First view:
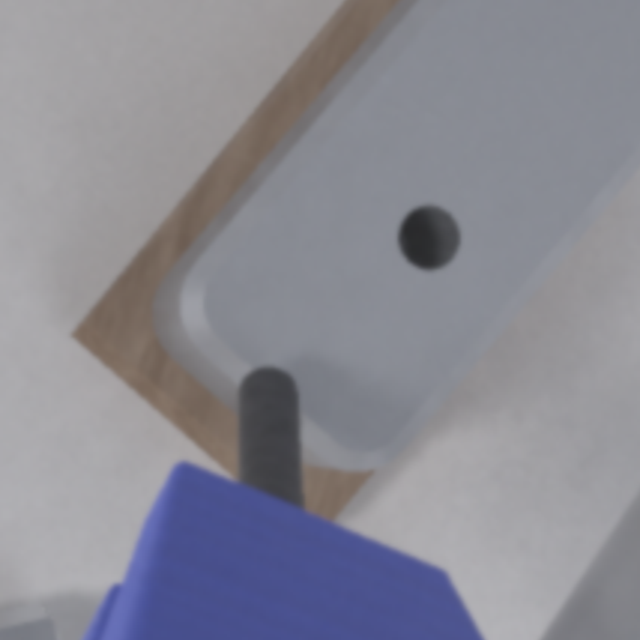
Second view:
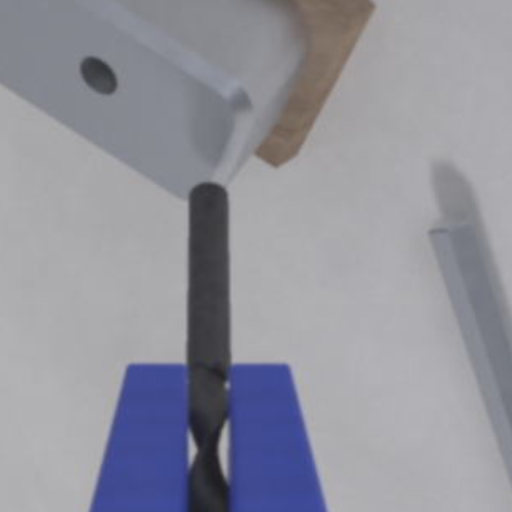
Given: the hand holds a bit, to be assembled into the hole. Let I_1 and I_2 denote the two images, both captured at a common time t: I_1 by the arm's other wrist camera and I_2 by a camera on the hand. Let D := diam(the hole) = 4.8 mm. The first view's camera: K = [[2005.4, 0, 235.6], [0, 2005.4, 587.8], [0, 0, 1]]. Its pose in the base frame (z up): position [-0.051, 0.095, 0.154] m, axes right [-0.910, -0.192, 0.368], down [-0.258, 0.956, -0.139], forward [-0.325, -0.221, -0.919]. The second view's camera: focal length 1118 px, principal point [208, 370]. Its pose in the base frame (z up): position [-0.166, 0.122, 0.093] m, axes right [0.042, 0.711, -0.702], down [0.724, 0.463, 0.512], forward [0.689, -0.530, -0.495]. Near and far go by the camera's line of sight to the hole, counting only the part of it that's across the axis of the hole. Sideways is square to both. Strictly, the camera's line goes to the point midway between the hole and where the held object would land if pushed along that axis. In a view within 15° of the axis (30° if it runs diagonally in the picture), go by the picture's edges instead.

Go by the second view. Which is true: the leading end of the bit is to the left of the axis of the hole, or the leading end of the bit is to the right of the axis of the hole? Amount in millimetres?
right, 17.2 mm
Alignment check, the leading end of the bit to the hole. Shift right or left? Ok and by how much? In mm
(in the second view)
left, 17.2 mm
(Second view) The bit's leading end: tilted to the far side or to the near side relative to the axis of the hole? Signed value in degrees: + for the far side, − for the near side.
17
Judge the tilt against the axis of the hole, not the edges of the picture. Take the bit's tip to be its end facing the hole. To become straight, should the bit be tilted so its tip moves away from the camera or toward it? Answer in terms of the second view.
It should be tilted so its tip moves toward the camera.
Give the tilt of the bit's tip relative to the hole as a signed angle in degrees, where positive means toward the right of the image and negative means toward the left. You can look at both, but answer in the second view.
-23°
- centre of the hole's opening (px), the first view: [429, 237]
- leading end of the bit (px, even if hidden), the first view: [268, 391]
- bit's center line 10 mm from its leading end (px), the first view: [270, 456]
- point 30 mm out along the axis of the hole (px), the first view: [571, 196]
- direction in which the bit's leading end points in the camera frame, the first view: [0.00, -0.53, 0.85]
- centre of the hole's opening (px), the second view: [98, 75]
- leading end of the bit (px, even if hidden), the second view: [208, 194]
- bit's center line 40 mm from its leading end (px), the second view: [208, 510]
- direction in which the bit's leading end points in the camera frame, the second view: [0.00, -0.78, 0.62]
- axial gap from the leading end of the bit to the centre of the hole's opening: 3.6 mm
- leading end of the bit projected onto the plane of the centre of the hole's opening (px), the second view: [224, 173]
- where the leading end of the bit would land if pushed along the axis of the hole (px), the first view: [257, 391]
